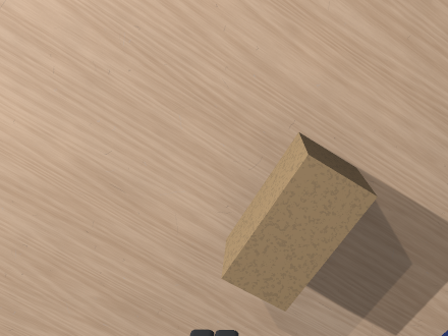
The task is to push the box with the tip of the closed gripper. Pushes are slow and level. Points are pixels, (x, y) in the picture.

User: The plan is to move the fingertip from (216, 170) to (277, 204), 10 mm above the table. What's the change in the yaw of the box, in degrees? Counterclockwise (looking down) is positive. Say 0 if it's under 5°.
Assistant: 0
